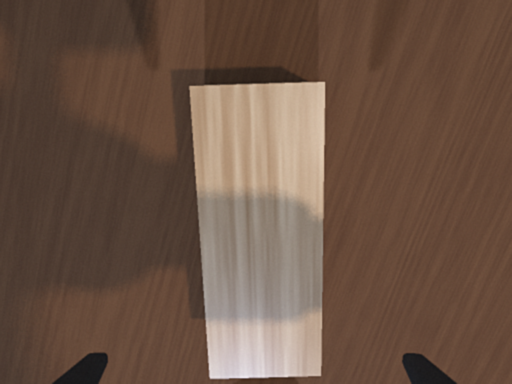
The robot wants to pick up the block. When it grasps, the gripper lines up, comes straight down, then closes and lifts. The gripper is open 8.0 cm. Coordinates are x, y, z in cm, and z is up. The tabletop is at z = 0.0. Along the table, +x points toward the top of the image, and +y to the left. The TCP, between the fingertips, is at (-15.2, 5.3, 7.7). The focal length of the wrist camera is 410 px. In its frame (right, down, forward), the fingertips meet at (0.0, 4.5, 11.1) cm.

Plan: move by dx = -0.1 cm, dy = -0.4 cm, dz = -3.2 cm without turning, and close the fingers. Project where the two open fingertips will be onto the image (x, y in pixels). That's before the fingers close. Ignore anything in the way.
(151, 299) and (380, 299)

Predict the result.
The fingers miss it, and close on air.
